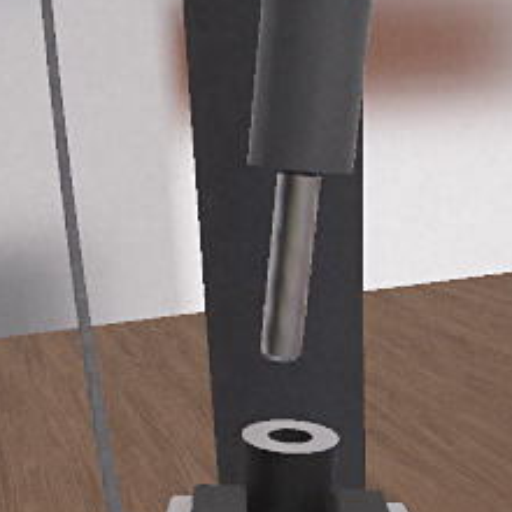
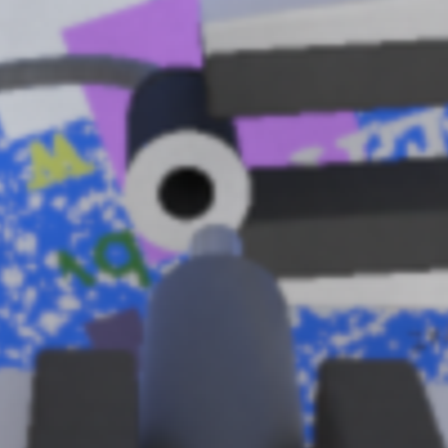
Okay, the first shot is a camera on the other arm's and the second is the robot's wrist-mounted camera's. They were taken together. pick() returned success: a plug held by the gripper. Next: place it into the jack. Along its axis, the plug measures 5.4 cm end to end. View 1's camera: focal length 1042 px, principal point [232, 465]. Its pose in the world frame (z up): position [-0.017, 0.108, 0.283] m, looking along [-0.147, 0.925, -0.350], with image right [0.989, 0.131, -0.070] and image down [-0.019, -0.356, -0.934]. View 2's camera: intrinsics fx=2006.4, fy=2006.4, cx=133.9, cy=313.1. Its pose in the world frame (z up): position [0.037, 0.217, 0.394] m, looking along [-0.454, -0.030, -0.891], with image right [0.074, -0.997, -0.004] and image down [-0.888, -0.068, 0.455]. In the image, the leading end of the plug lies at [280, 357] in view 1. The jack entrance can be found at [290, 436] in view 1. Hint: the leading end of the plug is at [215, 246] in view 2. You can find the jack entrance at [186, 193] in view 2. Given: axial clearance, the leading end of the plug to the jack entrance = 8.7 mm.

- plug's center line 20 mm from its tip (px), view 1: [302, 145]
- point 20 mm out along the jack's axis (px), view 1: [302, 239]
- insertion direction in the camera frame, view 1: [-0.04, 0.93, 0.36]
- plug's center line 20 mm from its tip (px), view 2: [217, 331]
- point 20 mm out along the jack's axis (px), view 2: [194, 279]
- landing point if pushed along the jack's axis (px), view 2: [210, 210]
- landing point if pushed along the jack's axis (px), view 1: [275, 441]

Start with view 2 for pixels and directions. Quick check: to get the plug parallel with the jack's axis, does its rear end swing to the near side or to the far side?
far side

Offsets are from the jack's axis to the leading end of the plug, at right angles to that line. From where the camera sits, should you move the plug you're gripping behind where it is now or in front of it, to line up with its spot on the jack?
In front

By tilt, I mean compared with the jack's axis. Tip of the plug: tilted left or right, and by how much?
Right by 1.6°

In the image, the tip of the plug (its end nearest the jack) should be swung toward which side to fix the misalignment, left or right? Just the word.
left

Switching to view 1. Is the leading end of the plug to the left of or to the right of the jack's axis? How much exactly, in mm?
1.5 mm left
